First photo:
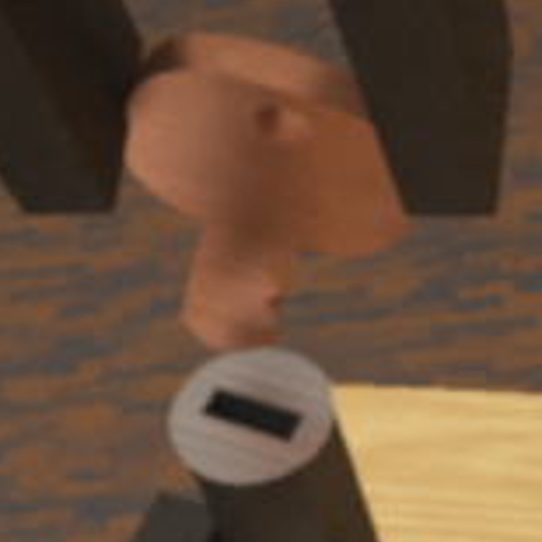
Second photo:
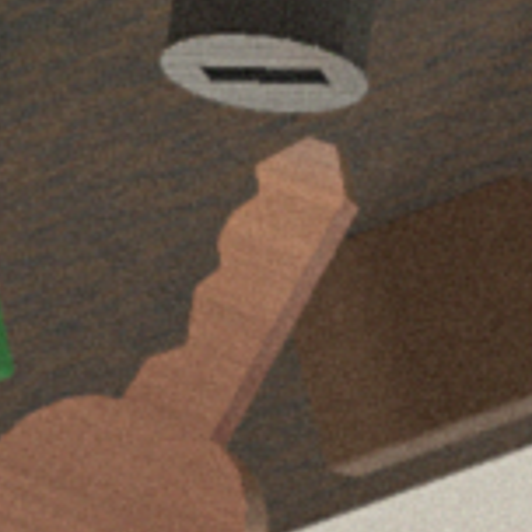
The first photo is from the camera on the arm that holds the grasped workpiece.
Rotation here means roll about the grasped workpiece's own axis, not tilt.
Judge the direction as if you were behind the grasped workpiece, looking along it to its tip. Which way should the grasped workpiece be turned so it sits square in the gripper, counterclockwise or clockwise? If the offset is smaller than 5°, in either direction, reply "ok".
Counterclockwise
